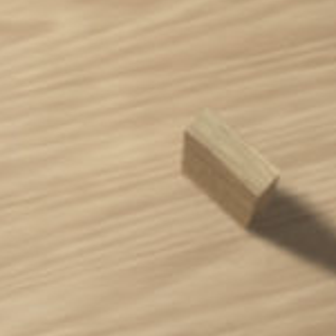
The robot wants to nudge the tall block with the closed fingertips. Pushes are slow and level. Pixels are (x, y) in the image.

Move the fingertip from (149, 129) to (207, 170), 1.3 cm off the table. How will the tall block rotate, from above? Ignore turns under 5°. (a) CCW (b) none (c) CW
b

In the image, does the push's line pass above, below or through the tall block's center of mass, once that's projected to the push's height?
Through it

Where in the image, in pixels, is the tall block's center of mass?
(227, 172)
